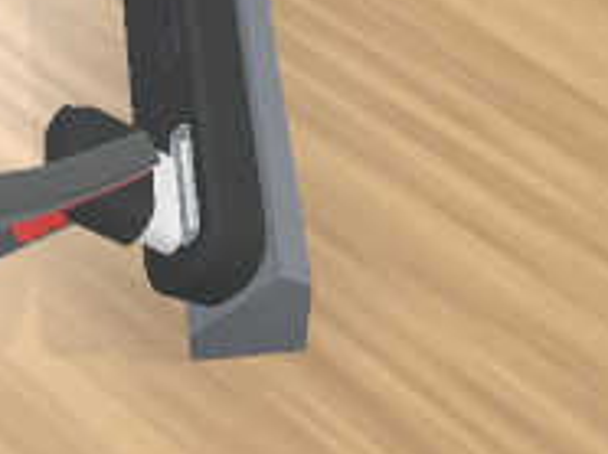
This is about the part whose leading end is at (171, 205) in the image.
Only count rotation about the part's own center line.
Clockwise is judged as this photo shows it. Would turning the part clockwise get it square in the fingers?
yes
